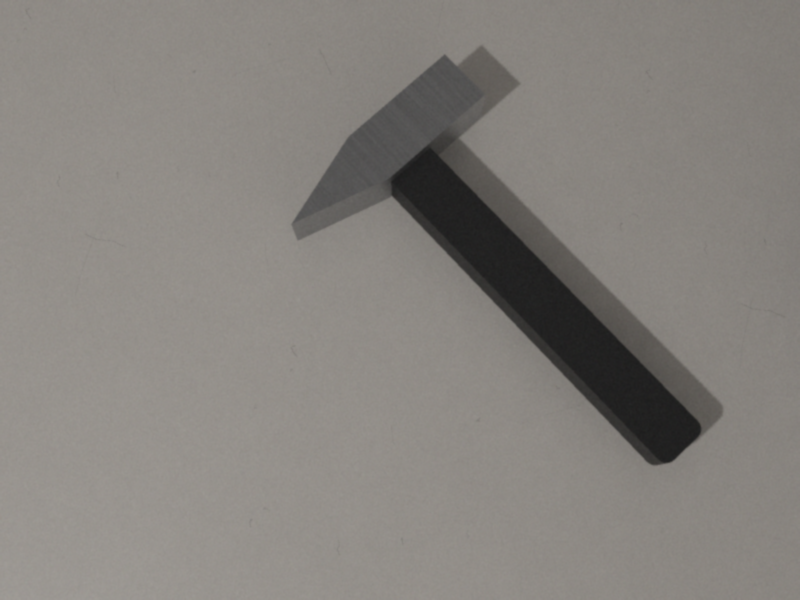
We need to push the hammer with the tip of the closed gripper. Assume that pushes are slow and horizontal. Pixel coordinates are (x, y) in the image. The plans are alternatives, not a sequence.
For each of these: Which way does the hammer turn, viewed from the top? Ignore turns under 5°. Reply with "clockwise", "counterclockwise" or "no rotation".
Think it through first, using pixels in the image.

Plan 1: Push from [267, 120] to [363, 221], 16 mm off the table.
Center of mass: [410, 159]
Looking along the push, its line passes 32 mm right of the center of mass.
Pushing on the right turns it counterclockwise.
Answer: counterclockwise

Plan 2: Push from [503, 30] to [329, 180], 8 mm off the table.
Center of mass: [410, 159]
Looking along the push, its line passes 16 mm right of the center of mass.
Pushing on the right turns it counterclockwise.
Answer: counterclockwise
